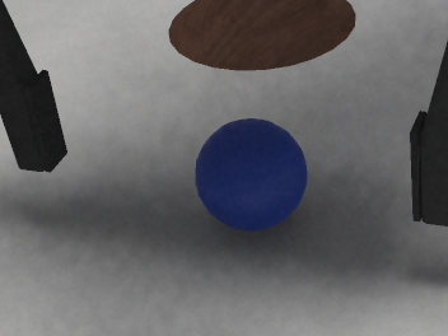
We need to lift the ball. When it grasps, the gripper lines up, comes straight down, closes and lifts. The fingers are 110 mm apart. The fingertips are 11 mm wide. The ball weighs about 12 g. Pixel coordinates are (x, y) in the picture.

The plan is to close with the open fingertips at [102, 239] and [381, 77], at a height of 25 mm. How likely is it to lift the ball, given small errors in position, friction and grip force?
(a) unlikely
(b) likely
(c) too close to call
c
